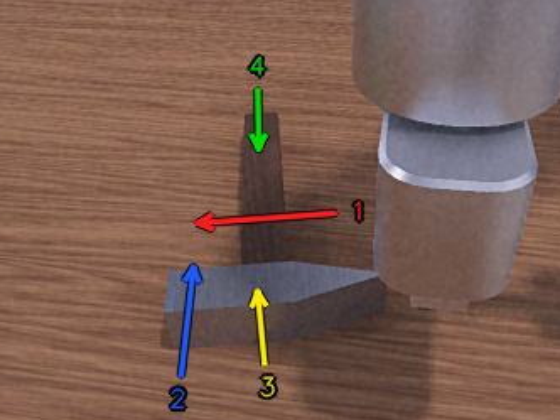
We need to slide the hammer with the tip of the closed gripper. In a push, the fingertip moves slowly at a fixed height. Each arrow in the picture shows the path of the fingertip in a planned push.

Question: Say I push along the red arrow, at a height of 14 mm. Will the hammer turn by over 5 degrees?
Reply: Yes
